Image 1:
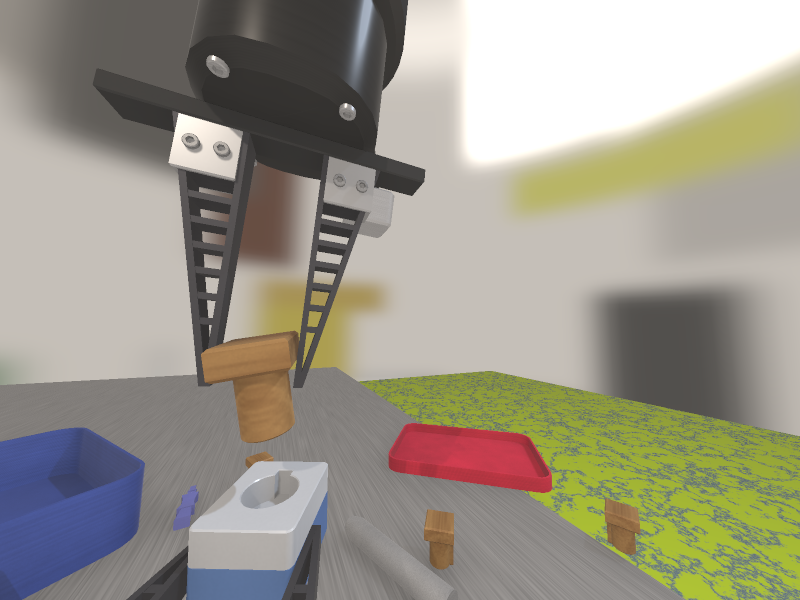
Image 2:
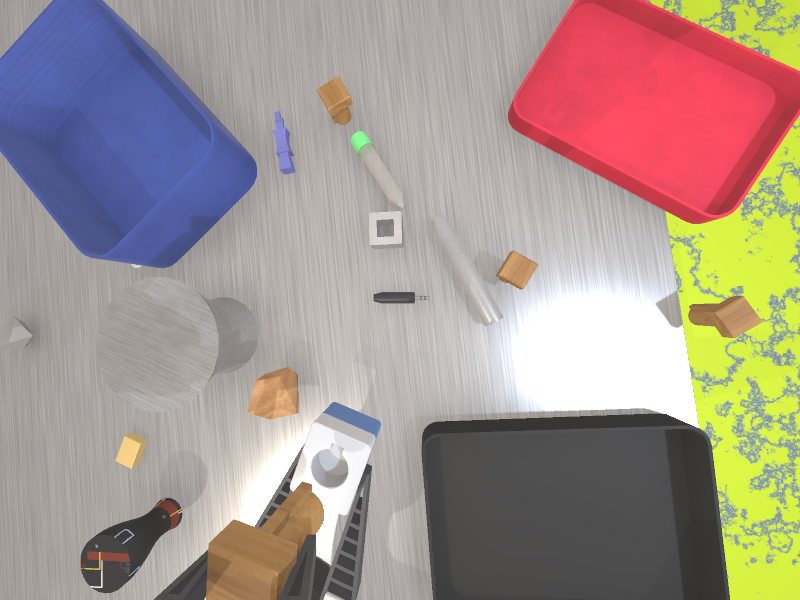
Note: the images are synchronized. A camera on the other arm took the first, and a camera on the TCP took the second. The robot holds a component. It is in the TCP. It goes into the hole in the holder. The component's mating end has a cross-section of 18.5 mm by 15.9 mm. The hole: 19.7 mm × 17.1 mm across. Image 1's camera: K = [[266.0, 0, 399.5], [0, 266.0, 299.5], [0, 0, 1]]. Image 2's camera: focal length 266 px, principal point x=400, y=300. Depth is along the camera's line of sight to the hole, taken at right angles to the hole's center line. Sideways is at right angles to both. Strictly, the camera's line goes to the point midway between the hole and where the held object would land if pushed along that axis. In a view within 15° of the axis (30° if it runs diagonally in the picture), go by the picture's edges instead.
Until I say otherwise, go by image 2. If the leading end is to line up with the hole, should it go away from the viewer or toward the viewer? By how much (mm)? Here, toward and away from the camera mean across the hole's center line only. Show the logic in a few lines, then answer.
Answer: Image 2: leading end at x=306, y=508, hole at x=329, y=468
Image 1: leading end at x=269, y=430, hole at x=270, y=489
Let g be the gap along the axis, d the offset away from image 2's camera, and s the offset to the right in image 2
s ≈ 0.4 mm
In image 2 it looks 14.0 mm out along the axis: 0.61 g + 0.79 d = 14.0
In image 1 it looks 16.3 mm out along the axis: 0.87 g - 0.4 d - 0.3 s = 16.3
Solving: g = 19.9 mm, d = 2.3 mm
=> 2.3 mm toward
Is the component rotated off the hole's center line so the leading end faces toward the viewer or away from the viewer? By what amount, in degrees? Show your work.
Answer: If it were straight, the component would be seen about 44° from end-on
It's seen about 50° from end-on
Its tail end leans 50 - 44 = 6° away from the viewer, so its leading end points toward the viewer
=> 6° toward
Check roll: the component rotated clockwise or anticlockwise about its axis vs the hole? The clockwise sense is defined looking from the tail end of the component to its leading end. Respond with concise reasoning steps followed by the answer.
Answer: Across its leading end, its midline runs from x=289, y=503 to x=324, y=514
Matched to the hole, that would run from x=290, y=498 to x=323, y=519
So it's rolled about 15° anticlockwise
=> Anticlockwise
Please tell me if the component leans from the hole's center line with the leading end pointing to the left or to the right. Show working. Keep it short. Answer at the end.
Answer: Leading end at x=306, y=508
20 mm back along its center line: x=265, y=562
If it were straight, that would be at x=274, y=561
The difference has a component of 7.1 px to the left
At about 3.41 px/mm, that's 7.1 / 3.41 = 2.1 mm
Its tail end leans asin(2.1 / 20) = 6° that way, so its leading end points to the right
=> Right
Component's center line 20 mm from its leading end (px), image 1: x=260, y=369
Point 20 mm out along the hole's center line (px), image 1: x=272, y=427
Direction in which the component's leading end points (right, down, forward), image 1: [0.12, 0.99, 0.02]
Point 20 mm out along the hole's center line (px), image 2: x=308, y=503
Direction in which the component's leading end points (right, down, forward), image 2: [0.26, -0.04, 0.96]
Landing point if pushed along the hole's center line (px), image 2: x=327, y=473
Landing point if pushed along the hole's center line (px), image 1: x=267, y=493
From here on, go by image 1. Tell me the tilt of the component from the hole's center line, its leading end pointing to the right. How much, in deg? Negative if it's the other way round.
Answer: 8
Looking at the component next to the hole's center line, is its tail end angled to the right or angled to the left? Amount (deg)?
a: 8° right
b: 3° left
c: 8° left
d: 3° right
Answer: c
